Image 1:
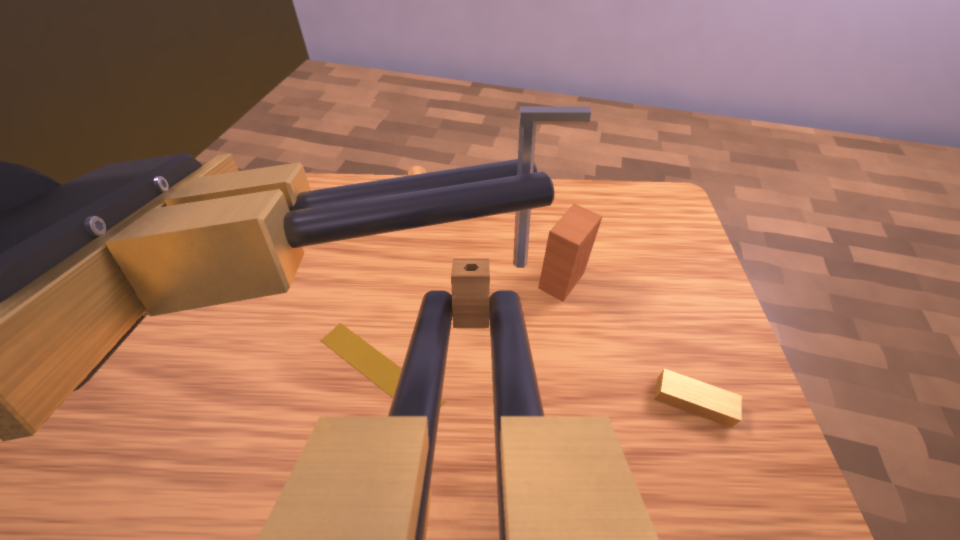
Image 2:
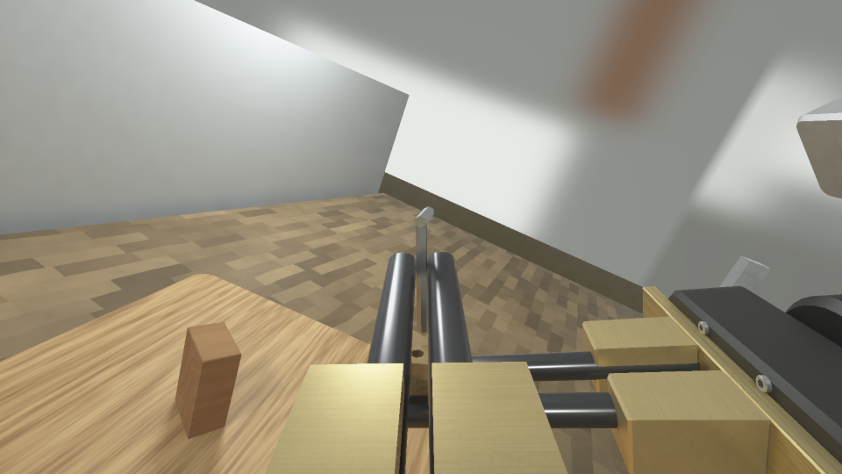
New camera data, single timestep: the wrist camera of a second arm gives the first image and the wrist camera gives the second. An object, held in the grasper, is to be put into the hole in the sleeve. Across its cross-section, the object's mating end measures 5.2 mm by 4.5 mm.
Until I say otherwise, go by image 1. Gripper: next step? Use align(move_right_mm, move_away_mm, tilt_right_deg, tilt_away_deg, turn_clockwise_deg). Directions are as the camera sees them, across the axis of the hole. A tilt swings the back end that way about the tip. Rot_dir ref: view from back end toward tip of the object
align(-17.8, -1.9, 0, 0, -1)
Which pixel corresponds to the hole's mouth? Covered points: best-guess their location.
[470, 267]
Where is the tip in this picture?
[520, 265]
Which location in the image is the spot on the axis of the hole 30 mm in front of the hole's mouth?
[469, 186]
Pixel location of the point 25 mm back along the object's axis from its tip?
[523, 199]
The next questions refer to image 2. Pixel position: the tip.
[422, 330]
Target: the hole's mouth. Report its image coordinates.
[417, 353]
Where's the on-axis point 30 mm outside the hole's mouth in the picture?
[416, 285]
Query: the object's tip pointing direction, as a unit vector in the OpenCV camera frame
[0.01, 0.96, 0.27]
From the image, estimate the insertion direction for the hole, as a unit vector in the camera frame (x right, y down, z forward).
[0.01, 0.96, 0.27]
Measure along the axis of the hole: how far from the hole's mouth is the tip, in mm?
0 mm
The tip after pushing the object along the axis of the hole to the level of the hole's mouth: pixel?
[422, 331]
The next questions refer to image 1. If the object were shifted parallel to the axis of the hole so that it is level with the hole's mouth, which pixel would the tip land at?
[520, 265]
